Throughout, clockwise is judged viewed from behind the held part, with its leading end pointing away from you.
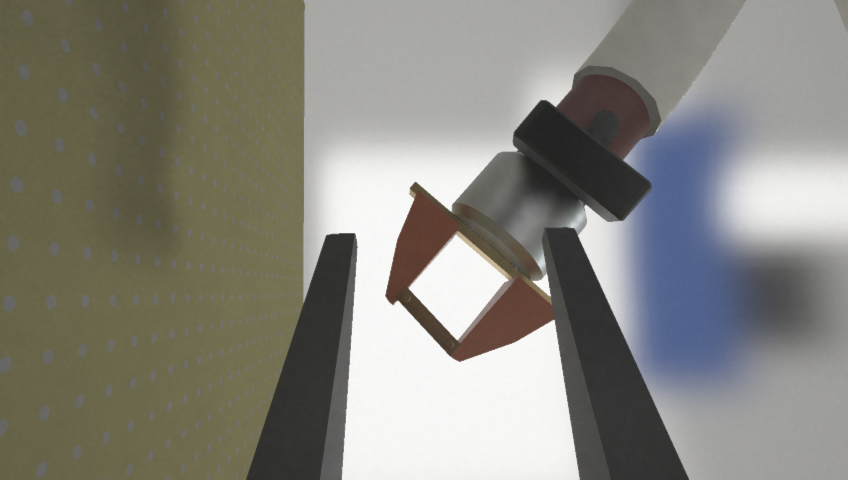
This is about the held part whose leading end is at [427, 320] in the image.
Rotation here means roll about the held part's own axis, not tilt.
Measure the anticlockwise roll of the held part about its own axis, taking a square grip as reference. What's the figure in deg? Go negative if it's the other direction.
6

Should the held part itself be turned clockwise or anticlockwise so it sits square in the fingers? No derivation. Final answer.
clockwise
